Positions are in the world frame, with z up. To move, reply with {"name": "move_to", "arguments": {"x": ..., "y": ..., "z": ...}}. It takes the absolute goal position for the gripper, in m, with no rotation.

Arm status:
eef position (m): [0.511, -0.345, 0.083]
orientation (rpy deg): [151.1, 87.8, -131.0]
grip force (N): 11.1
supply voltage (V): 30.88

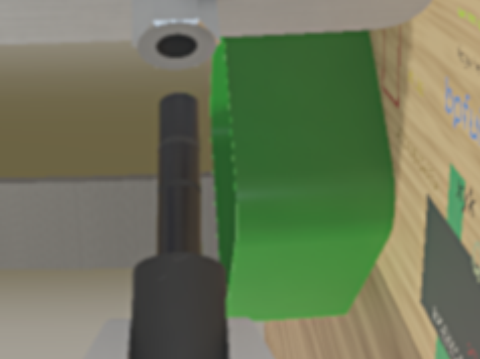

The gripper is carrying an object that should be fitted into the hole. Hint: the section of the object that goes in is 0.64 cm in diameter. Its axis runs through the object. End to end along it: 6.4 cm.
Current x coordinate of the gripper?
0.511 m
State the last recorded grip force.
11.1 N
